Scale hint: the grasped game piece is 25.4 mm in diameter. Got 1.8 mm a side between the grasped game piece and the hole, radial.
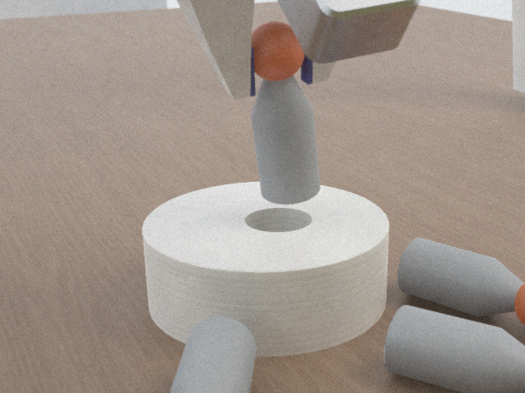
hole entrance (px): (278, 219)
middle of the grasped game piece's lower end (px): (290, 190)
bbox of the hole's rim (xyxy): [244, 207, 312, 232]
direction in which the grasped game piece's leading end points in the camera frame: [0.10, 0.86, 0.51]
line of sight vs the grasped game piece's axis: 63°
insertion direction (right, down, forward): [0.01, 0.92, 0.38]
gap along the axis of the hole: 11.9 mm
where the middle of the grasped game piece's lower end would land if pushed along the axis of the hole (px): (291, 216)
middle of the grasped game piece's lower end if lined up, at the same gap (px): (278, 193)
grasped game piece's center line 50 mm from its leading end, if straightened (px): (289, 73)
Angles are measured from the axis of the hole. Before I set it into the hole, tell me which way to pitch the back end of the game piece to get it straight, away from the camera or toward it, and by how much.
Away from the camera by 8°
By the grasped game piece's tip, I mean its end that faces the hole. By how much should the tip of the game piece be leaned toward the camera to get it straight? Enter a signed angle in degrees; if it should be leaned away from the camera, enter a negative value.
8°
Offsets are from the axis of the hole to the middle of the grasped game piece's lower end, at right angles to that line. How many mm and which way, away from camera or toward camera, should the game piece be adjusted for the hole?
3.0 mm toward the camera.
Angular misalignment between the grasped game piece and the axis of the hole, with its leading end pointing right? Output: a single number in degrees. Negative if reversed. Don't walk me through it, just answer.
5
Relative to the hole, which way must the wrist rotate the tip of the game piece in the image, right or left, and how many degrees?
Left, 5 degrees
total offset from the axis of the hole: 6.2 mm
